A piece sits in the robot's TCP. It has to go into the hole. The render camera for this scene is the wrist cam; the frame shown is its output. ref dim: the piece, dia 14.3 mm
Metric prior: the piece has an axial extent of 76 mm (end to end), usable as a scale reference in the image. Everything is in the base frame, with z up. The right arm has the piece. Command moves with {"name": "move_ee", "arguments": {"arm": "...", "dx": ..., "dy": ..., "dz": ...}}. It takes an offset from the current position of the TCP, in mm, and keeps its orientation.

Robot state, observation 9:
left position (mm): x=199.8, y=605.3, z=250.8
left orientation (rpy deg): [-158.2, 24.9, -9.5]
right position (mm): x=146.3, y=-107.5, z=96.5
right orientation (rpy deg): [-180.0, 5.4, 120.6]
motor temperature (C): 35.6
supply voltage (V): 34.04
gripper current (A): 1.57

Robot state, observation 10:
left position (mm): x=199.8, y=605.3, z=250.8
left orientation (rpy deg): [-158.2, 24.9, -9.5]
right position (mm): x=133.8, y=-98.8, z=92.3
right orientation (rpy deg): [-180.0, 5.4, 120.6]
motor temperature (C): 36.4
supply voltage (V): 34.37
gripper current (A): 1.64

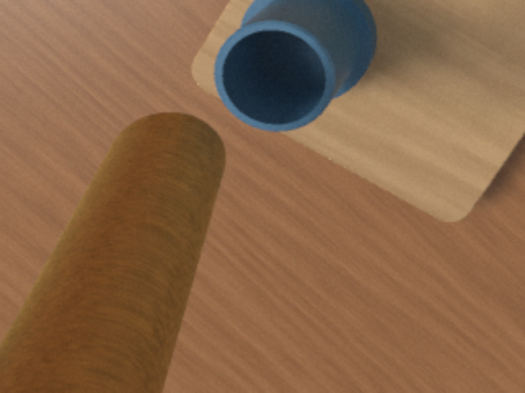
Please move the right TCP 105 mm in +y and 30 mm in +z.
{"name": "move_ee", "arguments": {"arm": "right", "dx": 0.0, "dy": 105.0, "dz": 30.0}}
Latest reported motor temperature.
36.4 C
